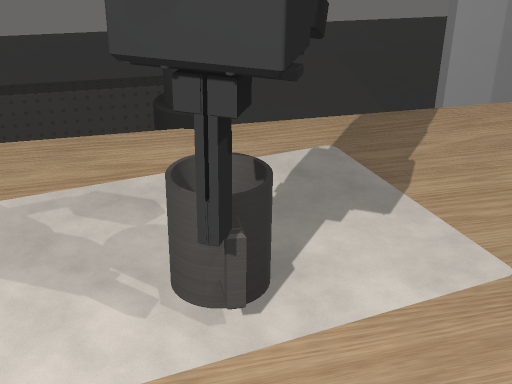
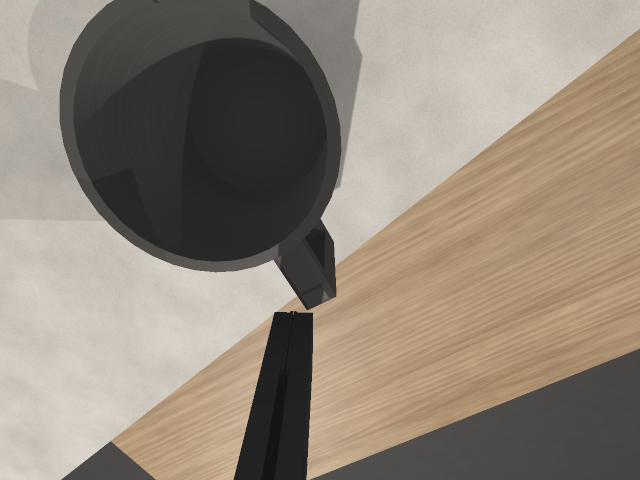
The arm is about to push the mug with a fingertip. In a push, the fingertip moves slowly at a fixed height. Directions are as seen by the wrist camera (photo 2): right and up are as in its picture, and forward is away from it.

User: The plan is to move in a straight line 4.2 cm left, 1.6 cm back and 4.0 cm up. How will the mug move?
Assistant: It slides, and turns clockwise by about 35° (seen from above).

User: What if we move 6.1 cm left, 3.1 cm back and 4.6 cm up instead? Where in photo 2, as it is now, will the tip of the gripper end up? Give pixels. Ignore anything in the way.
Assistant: (52, 193)

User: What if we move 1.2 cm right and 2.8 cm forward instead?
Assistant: (326, 319)

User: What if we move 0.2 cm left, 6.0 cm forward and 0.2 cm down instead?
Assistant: (299, 308)

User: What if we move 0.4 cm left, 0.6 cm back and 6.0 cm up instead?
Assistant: (281, 163)

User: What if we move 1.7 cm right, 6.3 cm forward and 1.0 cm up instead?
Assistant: (335, 285)

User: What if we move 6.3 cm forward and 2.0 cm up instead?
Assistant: (302, 267)

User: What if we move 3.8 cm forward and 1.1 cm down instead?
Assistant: (301, 336)
